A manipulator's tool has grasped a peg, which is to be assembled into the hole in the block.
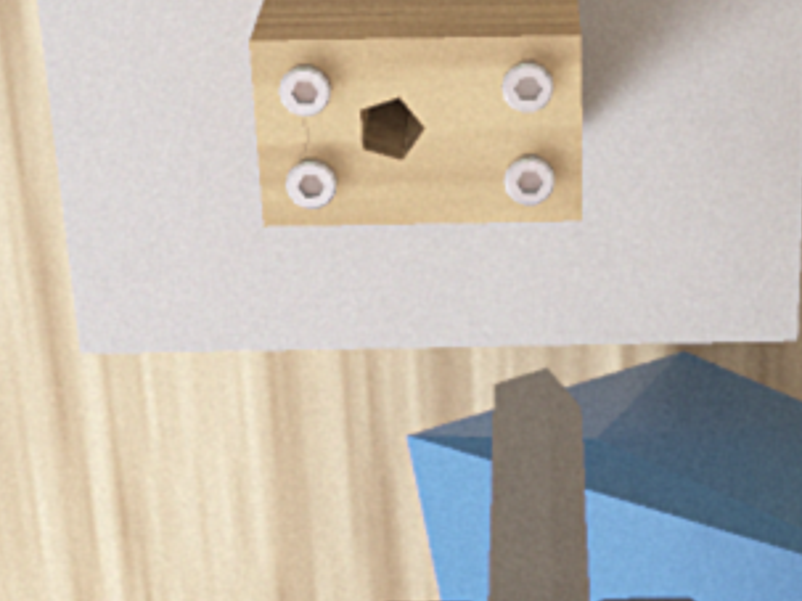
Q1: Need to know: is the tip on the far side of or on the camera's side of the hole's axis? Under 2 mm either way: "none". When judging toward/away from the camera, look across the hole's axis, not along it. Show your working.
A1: Tip at (533, 406), hole at (390, 129)
Gap along the axis ≈ 69.6 mm
Pushed straight in, it lands at (527, 100)
Its miss has a component of 38.2 px towards the camera
Scale that way ≈ 9.2 px/mm
Offset = 38.2 / 9.2 = 4.2 mm
=> camera's side
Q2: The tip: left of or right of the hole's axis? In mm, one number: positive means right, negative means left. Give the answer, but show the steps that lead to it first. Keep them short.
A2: Tip at (533, 406), hole at (390, 129)
Gap along the axis ≈ 69.6 mm
Pushed straight in, it lands at (527, 100)
Its miss has a component of 135.1 px right
Scale that way ≈ 9.69 px/mm
Offset = 135.1 / 9.69 = 13.9 mm
=> 13.9
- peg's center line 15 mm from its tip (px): (533, 505)
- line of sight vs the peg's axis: 27°
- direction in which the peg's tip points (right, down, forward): [-0.01, -0.46, 0.89]
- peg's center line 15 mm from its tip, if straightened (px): (535, 504)
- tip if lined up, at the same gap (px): (344, 443)
